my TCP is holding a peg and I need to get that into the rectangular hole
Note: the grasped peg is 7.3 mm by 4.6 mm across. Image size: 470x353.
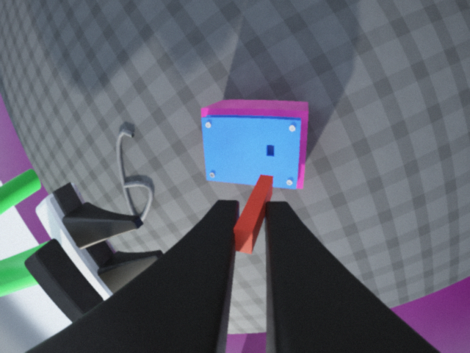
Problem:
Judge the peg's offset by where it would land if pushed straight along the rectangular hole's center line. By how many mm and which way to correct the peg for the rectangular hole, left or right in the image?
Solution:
4.6 mm left
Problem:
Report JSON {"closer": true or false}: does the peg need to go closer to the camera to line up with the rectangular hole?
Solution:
{"closer": false}
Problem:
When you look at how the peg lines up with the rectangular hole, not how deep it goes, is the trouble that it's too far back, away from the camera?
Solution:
No
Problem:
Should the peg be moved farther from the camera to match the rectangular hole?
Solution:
Yes
